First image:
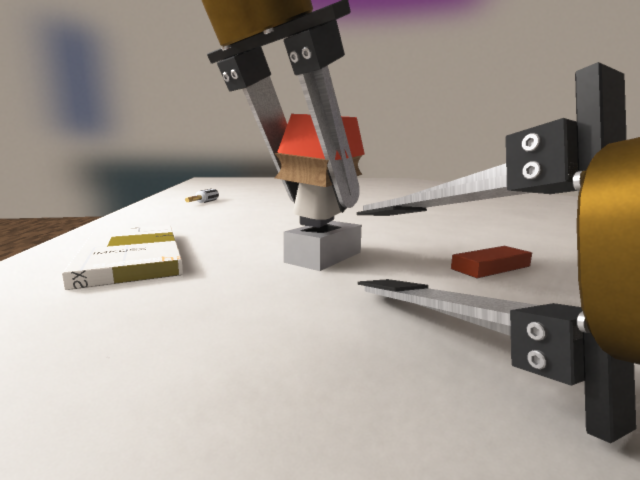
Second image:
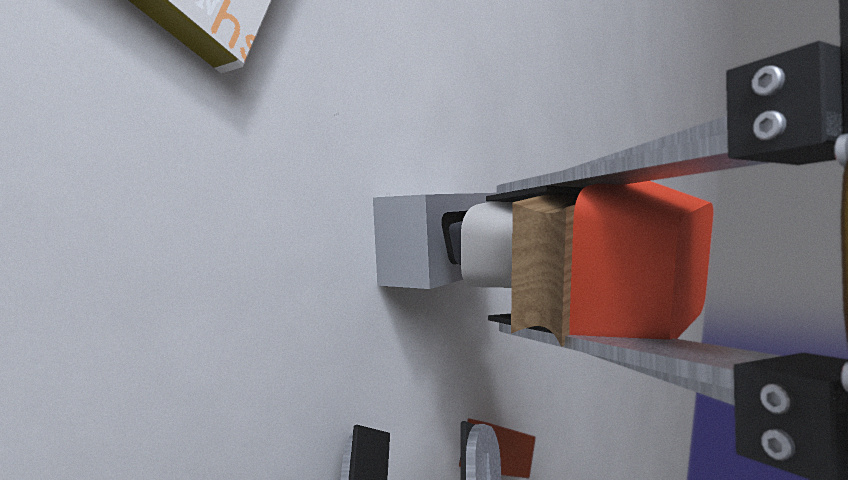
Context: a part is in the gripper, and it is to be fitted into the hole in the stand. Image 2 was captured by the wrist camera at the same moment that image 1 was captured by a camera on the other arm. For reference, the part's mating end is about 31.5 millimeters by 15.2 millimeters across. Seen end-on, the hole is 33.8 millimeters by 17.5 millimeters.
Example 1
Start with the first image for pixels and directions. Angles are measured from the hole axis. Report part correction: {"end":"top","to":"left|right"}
{"end":"top","to":"left"}

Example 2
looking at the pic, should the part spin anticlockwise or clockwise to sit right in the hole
clockwise

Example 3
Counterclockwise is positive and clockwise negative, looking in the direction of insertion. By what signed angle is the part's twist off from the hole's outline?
+6°

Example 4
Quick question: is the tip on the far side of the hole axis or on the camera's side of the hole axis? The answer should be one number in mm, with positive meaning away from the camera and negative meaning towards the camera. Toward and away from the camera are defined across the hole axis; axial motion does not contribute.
-5

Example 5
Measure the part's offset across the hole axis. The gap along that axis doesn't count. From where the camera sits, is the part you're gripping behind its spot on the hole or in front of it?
In front

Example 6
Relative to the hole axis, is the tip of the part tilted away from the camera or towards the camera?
Away

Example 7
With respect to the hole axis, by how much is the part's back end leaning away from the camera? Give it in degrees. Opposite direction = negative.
-8

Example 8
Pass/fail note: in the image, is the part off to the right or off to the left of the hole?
Off to the left

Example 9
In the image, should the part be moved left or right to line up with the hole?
Right
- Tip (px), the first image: [318, 221]
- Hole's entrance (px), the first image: [322, 228]
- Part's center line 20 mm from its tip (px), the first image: [320, 194]
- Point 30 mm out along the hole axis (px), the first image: [323, 188]
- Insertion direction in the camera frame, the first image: [-0.01, 0.97, 0.23]
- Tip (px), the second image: [474, 237]
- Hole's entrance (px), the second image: [468, 236]
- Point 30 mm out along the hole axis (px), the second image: [543, 235]
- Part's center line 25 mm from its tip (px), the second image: [536, 246]
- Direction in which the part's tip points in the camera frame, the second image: [-0.76, -0.12, 0.64]
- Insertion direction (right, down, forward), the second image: [-0.82, 0.00, 0.58]
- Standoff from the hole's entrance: 6 mm
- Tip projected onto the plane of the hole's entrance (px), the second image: [459, 237]
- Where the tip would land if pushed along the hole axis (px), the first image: [318, 229]

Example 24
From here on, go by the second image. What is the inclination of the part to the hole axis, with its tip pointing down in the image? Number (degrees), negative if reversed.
-7

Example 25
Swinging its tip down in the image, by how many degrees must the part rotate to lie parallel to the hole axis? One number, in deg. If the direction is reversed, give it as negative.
7
